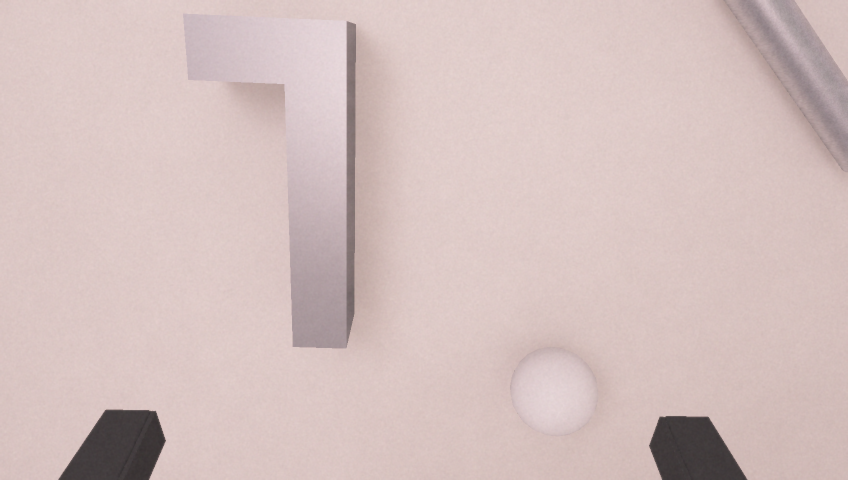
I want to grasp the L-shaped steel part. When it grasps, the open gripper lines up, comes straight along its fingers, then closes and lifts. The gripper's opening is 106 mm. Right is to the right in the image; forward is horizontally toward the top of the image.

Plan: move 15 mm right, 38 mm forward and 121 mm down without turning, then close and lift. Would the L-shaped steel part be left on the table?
Yes

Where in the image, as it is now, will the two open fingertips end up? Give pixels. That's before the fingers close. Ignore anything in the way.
(314, 152) and (586, 157)

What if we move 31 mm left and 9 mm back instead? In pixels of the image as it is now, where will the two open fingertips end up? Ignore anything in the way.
(25, 463) and (509, 467)

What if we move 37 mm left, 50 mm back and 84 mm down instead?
(171, 400) and (453, 404)

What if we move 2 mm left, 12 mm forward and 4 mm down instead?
(152, 367) and (643, 373)

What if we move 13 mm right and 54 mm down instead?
(278, 314) and (628, 319)
